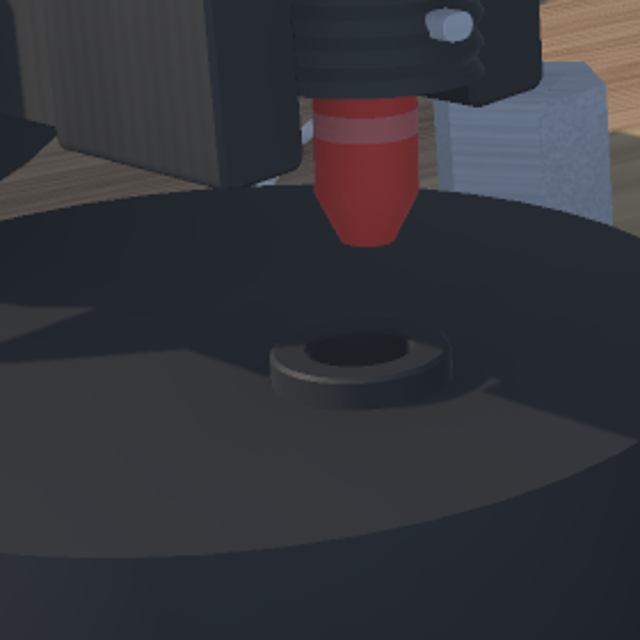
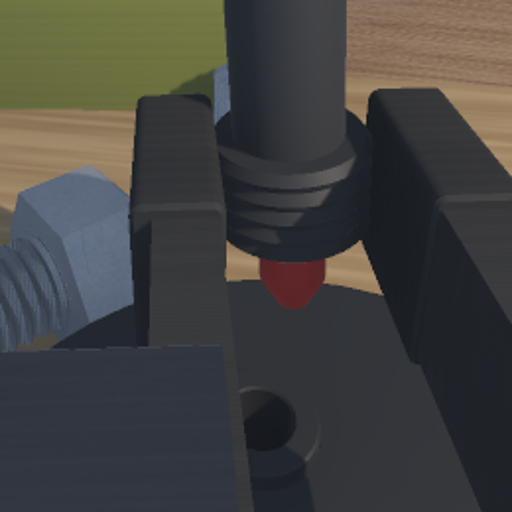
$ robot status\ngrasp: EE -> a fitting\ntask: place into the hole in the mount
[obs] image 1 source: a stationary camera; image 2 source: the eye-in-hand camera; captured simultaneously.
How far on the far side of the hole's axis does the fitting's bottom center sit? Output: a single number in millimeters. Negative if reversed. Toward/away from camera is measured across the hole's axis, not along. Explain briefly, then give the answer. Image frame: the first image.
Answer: The first image: bottom at (367, 239), hole at (359, 346)
The second image: bottom at (292, 296), hole at (259, 417)
Let g be the gap along the axis, d the offset away from the first image's camera, and s the offset to the right in the first image
s ≈ 1.5 mm
In the first image it looks 9.7 mm out along the axis: 0.93 g + 0.36 d = 9.7
In the second image it looks 16.0 mm out along the axis: 0.62 g - 0.66 d + 0.43 s = 16.0
Solving: g = 14.3 mm, d = -9.9 mm
So: -9.9
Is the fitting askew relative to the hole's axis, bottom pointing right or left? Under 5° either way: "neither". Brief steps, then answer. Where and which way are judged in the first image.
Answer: Bottom at (367, 239)
20 mm back along its center line: (363, 25)
If it were straight, that would be at (351, 28)
The difference has a component of 12.0 px right
At about 11.39 px/mm, that's 12.0 / 11.39 = 1.1 mm
Its back end leans asin(1.1 / 20) = 3° that way, so its bottom points left
So: neither
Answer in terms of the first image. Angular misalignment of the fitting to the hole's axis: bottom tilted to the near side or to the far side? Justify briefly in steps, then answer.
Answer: If it were straight, the fitting would be seen about 71° from end-on
It's seen about 74° from end-on
Its back end leans 74 - 71 = 3° to the far side, so its bottom points to the near side
So: near side
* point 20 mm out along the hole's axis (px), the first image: (344, 149)
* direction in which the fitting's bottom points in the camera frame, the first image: [0.07, 0.96, 0.26]
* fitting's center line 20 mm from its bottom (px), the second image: (289, 182)
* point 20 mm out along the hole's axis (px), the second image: (263, 310)
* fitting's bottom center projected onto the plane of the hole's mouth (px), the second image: (288, 367)
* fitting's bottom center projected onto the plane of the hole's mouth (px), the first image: (378, 383)
